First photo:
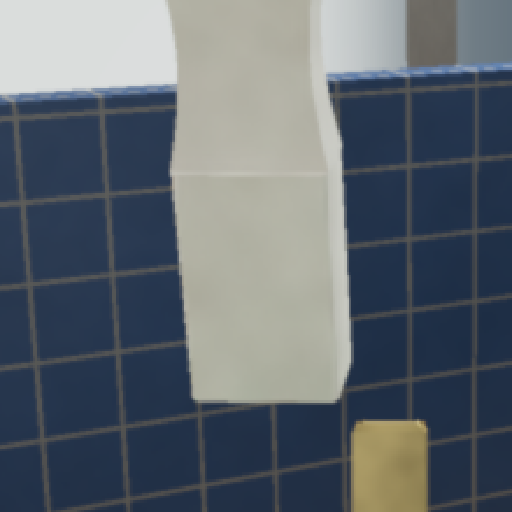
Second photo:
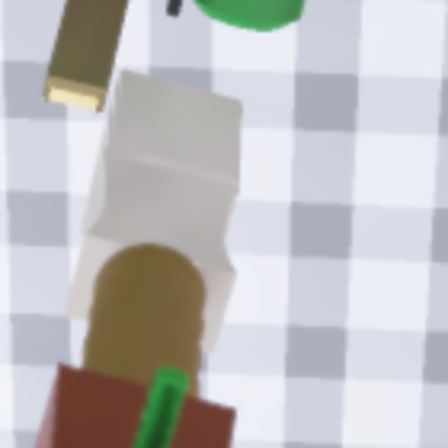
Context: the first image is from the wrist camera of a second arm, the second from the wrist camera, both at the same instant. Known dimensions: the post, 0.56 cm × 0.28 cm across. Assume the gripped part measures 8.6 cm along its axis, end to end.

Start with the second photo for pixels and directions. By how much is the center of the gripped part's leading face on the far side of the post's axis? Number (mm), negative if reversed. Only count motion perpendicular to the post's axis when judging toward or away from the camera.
-2

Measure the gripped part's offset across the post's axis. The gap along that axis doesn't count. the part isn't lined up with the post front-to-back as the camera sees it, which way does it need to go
back, away from the camera

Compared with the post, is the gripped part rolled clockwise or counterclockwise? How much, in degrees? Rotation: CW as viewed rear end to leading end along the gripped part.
clockwise, 2.0 degrees

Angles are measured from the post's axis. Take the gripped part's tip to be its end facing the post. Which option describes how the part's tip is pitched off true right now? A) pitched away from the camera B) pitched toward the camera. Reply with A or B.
A

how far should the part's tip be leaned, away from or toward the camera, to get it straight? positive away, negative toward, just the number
-22.1°

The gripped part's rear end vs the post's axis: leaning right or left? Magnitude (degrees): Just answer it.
right, 0.7 degrees

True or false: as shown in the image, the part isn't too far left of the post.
True

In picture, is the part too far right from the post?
Yes
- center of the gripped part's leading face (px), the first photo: [274, 381]
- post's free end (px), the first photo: [390, 421]
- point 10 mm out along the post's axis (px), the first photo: [390, 293]
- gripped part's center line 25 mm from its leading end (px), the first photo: [251, 58]
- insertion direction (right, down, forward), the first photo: [0.00, 1.00, 0.01]
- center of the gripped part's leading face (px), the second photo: [170, 126]
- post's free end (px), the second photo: [73, 99]
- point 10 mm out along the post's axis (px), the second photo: [54, 178]
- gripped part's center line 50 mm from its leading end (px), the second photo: [135, 405]
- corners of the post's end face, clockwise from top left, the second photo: [46, 82], [104, 96], [100, 115], [42, 102]
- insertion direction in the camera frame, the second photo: [0.10, -0.66, 0.75]
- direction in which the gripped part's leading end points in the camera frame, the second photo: [0.00, -0.34, 0.94]
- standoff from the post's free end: 3 mm
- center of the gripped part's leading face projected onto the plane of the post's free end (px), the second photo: [175, 100]
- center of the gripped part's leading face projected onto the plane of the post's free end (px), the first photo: [274, 423]
